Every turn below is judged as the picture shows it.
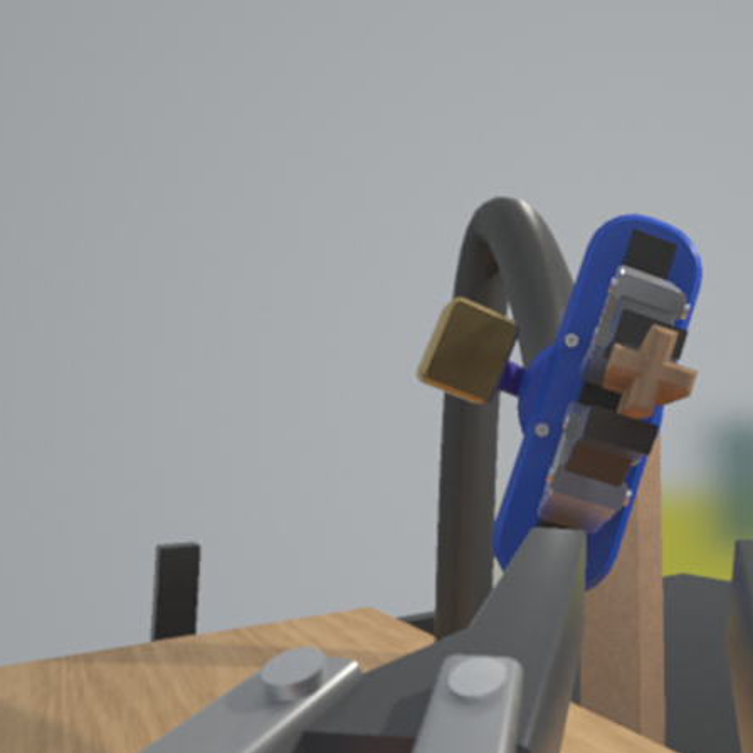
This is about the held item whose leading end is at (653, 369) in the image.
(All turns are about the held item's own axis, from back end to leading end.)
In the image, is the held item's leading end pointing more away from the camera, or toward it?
Toward
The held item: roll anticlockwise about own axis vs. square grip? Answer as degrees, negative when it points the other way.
0
